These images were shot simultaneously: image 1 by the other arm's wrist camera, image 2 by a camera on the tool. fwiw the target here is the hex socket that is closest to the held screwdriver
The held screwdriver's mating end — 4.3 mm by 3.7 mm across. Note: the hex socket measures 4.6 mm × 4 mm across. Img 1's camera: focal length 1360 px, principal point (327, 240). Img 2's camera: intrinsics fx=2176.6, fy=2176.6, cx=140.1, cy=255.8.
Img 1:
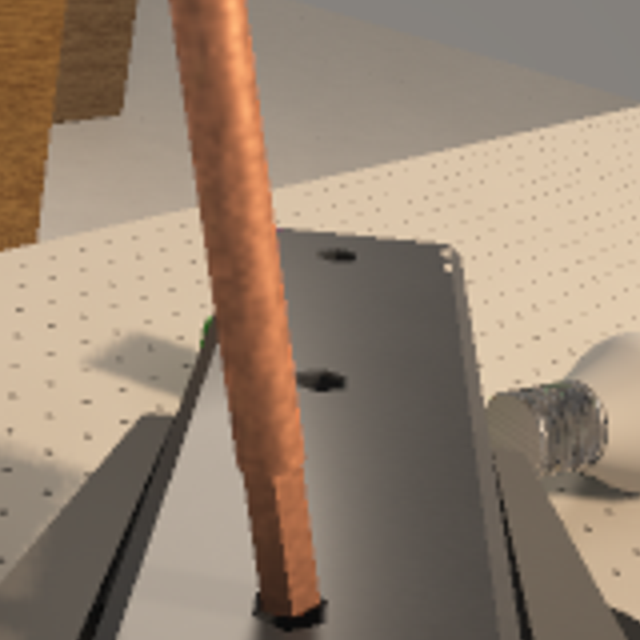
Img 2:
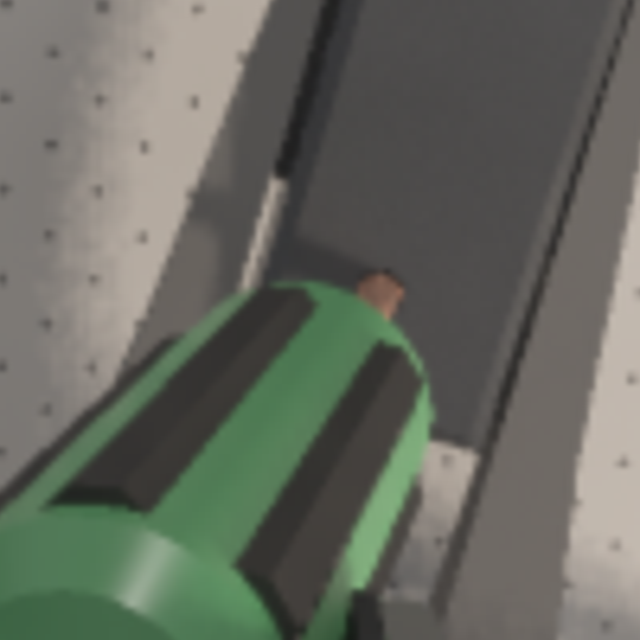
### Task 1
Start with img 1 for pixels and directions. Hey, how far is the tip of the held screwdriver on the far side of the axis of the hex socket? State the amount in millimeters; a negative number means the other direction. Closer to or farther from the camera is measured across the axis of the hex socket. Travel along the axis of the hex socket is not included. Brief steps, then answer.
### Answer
Img 1: tip at (290, 602), hex socket at (290, 608)
Img 2: tip at (380, 292), hex socket at (380, 291)
Let g be the gap along the axis, d the offset away from img 1's camera, and s the offset to the right in img 1
s ≈ 0.0 mm
In img 1 it looks 0.4 mm out along the axis: 0.84 g + 0.54 d = 0.4
In img 2 it looks 0.1 mm out along the axis: 0.26 g - 0.85 d + 0.46 s = 0.1
Solving: g = 0.5 mm, d = 0.0 mm
Answer: 0.0
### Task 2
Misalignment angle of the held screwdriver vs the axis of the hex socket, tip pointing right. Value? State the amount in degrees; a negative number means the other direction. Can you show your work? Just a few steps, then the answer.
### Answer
Tip at (290, 602)
30 mm back along its center line: (228, 149)
If it were straight, that would be at (332, 149)
The difference has a component of 104.5 px left
At about 17.28 px/mm, that's 104.5 / 17.28 = 6.0 mm
Its back end leans asin(6.0 / 30) = 12° that way, so its tip points right
Answer: +12
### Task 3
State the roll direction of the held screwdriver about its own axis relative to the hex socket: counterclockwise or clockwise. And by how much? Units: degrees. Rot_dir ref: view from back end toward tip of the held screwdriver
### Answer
counterclockwise, 9°
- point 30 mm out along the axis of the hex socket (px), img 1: (332, 156)
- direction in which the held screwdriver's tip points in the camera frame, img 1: [0.11, 0.95, 0.29]
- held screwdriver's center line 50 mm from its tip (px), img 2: (296, 413)
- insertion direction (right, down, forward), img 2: [0.05, -0.24, 0.97]
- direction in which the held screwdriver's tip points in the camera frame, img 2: [0.24, -0.18, 0.95]
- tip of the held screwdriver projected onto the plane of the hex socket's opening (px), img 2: (380, 291)
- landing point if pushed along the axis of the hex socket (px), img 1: (290, 608)
